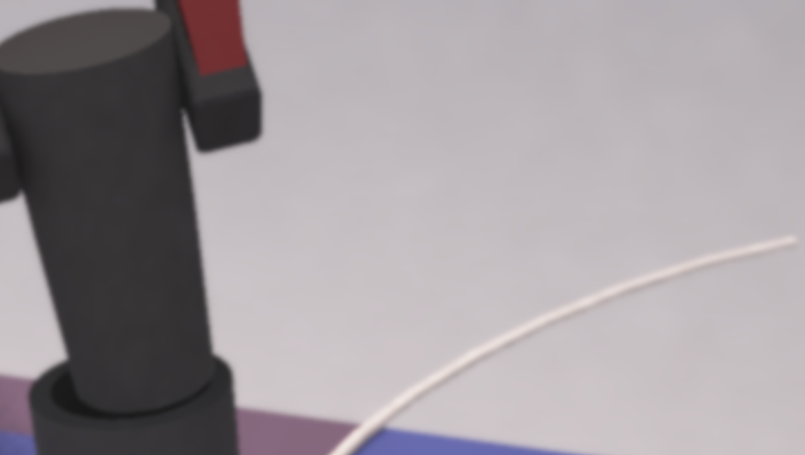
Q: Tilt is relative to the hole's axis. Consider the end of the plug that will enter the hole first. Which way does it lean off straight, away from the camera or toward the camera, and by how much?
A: Away from the camera, 4°
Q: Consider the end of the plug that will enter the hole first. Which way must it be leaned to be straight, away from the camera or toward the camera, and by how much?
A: Toward the camera, 4°
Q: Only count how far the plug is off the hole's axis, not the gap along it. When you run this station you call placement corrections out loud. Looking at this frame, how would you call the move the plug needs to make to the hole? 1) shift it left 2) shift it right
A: 1
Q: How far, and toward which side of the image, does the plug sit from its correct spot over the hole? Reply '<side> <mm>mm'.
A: right 2.1mm
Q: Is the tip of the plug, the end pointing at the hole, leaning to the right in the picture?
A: Yes
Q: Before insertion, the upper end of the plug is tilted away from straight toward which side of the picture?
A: Left
